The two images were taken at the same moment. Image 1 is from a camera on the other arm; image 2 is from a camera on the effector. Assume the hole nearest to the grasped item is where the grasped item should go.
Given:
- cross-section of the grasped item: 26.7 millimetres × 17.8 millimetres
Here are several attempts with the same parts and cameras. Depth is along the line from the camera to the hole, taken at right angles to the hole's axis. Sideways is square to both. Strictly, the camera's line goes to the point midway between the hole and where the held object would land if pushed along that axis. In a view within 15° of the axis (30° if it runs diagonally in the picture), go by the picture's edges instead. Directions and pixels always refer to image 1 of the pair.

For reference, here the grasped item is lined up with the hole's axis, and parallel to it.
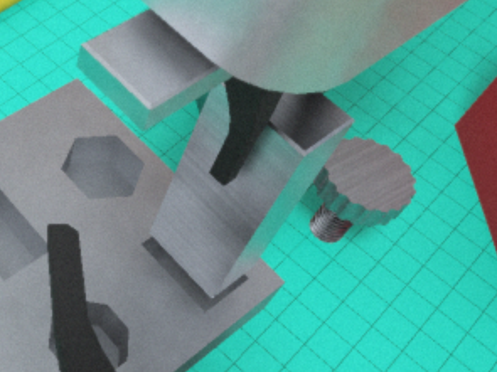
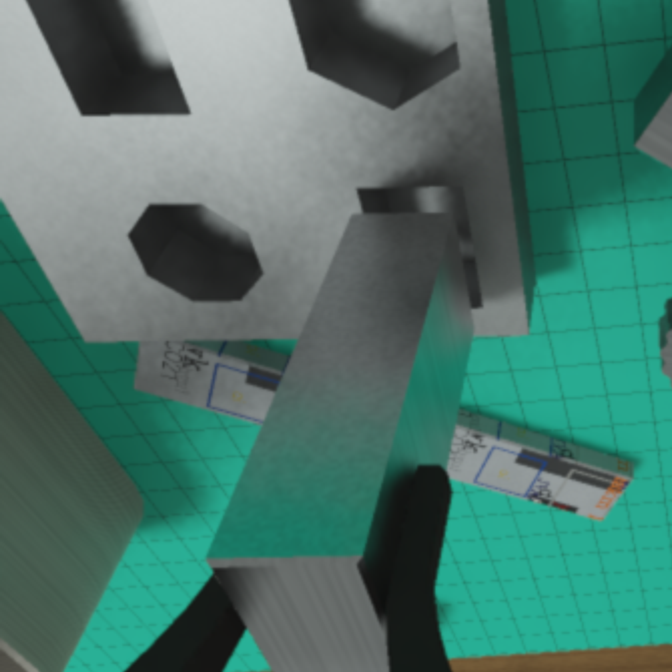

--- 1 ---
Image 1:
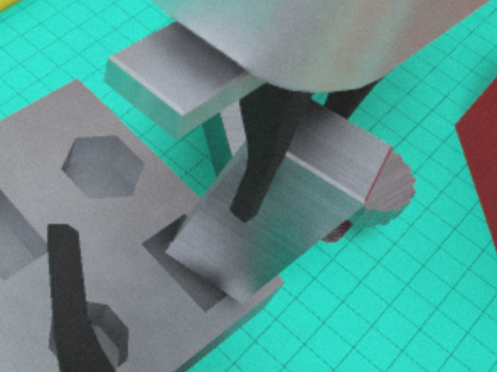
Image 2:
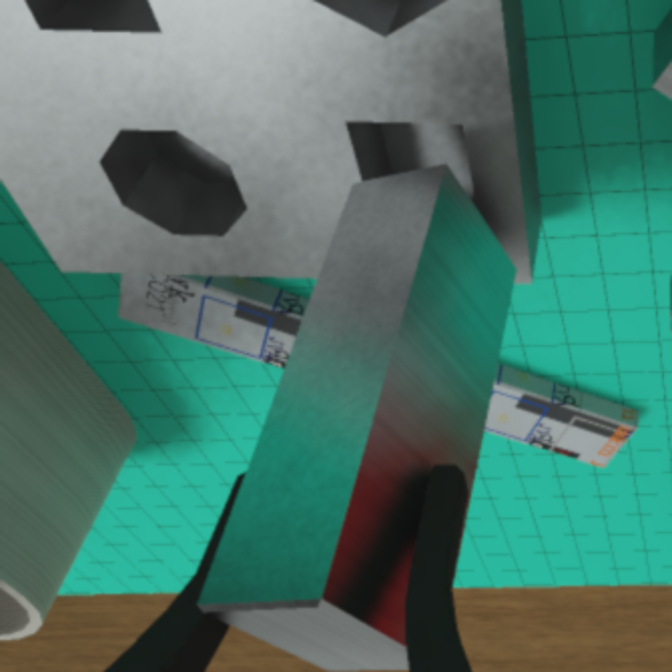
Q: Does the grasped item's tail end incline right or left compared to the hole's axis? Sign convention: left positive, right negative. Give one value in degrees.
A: -6.0
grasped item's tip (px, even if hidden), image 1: (215, 255)
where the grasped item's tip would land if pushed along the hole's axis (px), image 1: (211, 263)

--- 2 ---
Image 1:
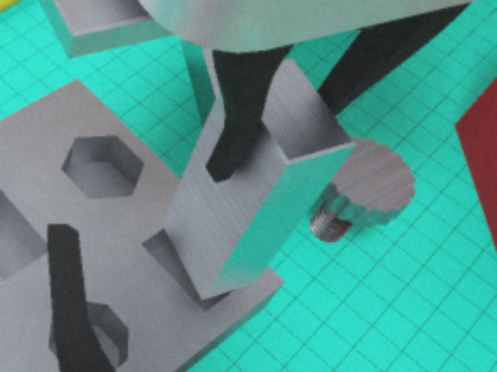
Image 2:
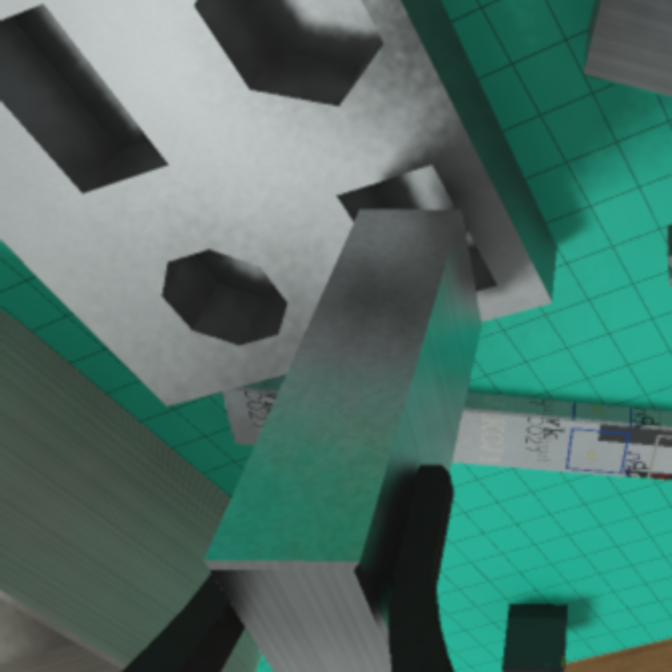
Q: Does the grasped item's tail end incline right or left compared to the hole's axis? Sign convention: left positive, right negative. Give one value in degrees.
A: 0.1
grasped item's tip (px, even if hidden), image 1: (207, 253)
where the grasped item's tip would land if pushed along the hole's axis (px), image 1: (201, 263)
